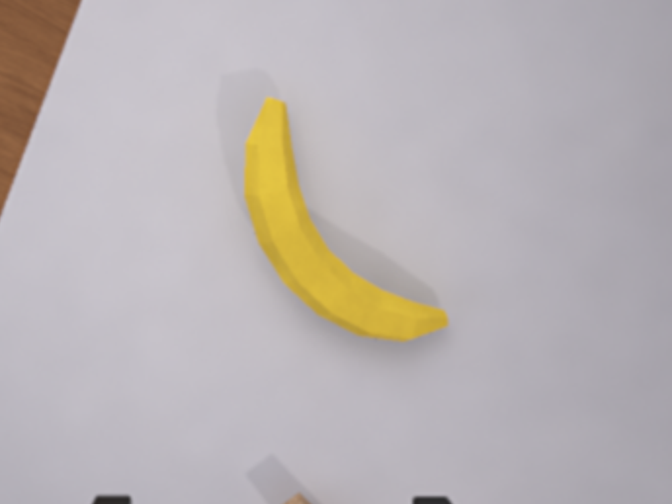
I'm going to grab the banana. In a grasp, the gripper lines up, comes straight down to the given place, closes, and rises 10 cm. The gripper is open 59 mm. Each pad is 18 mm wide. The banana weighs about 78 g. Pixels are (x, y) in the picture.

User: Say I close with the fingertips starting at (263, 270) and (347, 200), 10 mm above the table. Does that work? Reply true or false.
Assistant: true
